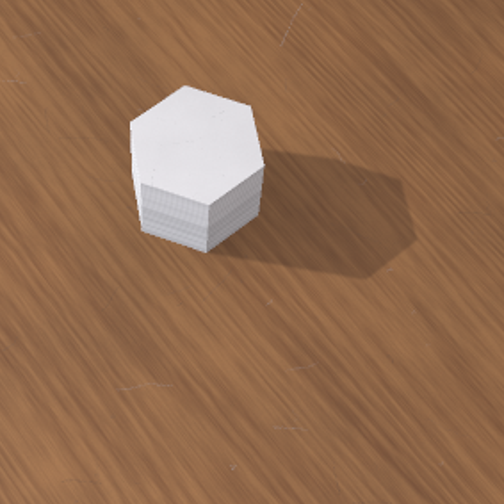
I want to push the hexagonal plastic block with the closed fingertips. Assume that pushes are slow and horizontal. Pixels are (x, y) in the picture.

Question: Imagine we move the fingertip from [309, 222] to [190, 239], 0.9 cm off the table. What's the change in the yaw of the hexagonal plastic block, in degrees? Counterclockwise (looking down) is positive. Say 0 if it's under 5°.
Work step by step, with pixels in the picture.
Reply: In the picture, it goes mostly left.
The center of mass is at [195, 169]. Projected to the push's height, it's at [195, 183].
The push's line passes below the center of mass.
Pushing left, below the center of mass, turns it clockwise.
Answer: -55
